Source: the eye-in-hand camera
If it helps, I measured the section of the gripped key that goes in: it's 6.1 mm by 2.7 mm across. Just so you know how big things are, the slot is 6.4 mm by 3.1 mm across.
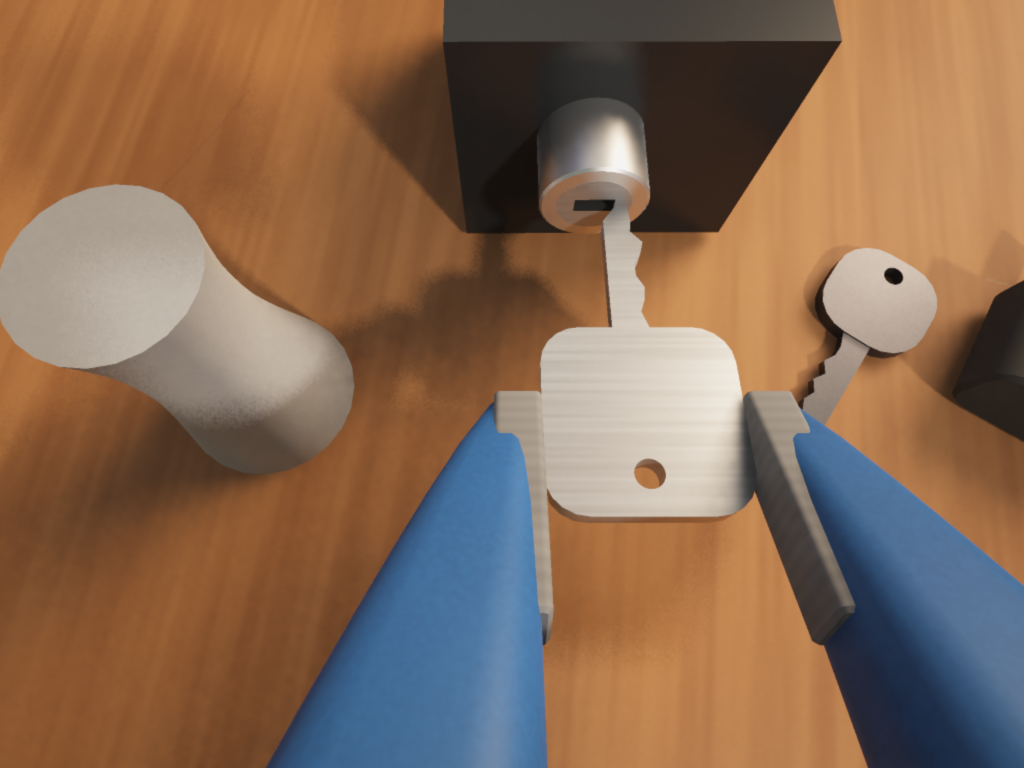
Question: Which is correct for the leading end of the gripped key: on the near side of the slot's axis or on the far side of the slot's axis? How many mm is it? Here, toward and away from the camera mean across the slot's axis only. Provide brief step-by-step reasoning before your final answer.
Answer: Tip at [619, 212], slot at [593, 205]
Gap along the axis ≈ 0.4 mm
Pushed straight in, it lands at [619, 210]
Its miss has a component of 8.0 px to the far side
Scale that way ≈ 3.6 px/mm
Offset = 8.0 / 3.6 = 2.2 mm
Answer: 2.2 mm to the far side
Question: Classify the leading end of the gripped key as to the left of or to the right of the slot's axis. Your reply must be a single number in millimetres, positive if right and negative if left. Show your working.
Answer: Tip at [619, 212], slot at [593, 205]
Gap along the axis ≈ 0.4 mm
Pushed straight in, it lands at [619, 210]
Its miss has a component of 25.0 px right
Scale that way ≈ 6.35 px/mm
Offset = 25.0 / 6.35 = 3.9 mm
Answer: 3.9
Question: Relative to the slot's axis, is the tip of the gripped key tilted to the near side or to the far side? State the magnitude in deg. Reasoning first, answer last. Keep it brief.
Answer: If it were straight, the gripped key would be seen about 57° from end-on
It's seen about 48° from end-on
Its rear end leans 57 - 48 = 9° to the near side, so its tip points to the far side
Answer: 9° to the far side
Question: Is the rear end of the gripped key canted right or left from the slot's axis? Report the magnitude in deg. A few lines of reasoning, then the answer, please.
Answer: Tip at [619, 212]
30 mm back along its center line: [636, 378]
If it were straight, that would be at [632, 390]
The difference has a component of 4.4 px right
At about 7.14 px/mm, that's 4.4 / 7.14 = 0.6 mm
Its rear end leans asin(0.6 / 30) = 1° that way, so its tip points left
Answer: 1° right
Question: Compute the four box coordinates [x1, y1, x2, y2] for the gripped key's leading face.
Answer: [612, 206, 626, 218]
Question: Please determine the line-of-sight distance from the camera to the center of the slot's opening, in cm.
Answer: 9.7 cm
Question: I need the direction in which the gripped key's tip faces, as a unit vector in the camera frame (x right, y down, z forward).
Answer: [0.00, -0.91, 0.42]
